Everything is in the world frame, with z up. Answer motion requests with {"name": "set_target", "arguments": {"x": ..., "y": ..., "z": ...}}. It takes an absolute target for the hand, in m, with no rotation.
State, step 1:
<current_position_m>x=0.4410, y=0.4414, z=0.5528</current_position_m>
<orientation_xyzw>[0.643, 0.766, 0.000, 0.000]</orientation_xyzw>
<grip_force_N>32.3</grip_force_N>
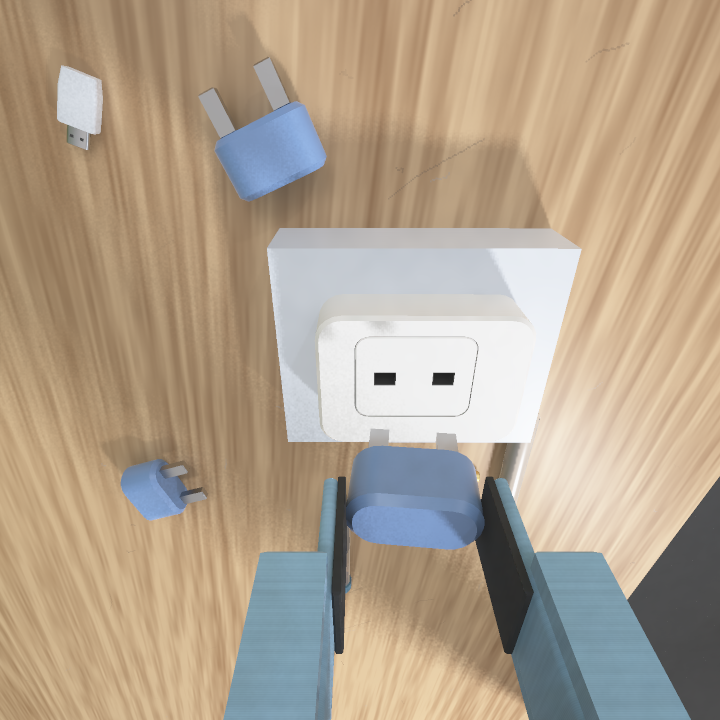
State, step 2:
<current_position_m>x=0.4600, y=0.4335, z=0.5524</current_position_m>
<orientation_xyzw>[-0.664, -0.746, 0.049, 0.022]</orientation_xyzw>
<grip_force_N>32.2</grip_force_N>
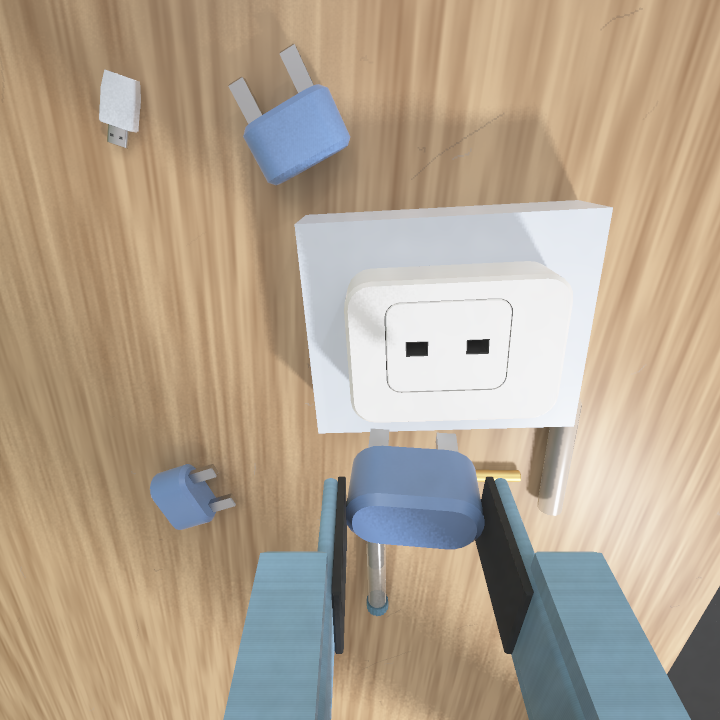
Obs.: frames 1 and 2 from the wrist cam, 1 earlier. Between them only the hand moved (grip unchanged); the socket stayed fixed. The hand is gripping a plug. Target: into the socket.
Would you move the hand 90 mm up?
{"name": "set_target", "arguments": {"x": 0.4600, "y": 0.4335, "z": 0.6424}}

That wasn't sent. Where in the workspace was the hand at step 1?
x=0.4410, y=0.4414, z=0.5528

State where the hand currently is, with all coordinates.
x=0.4600, y=0.4335, z=0.5524
